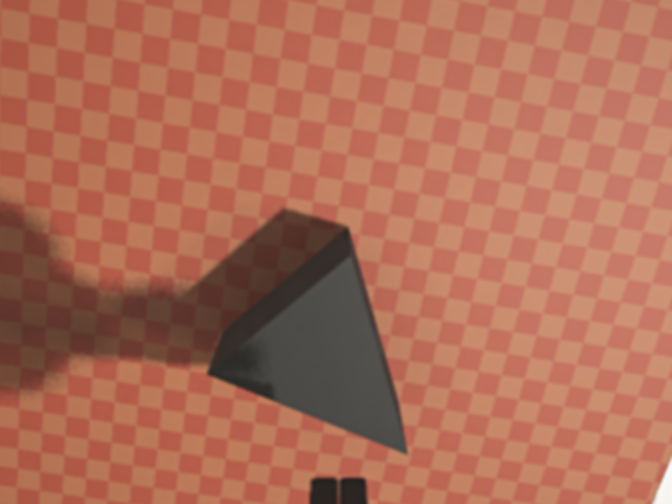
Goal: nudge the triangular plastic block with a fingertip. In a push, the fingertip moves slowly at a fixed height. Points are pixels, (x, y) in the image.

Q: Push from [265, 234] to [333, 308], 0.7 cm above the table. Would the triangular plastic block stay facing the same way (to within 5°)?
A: No
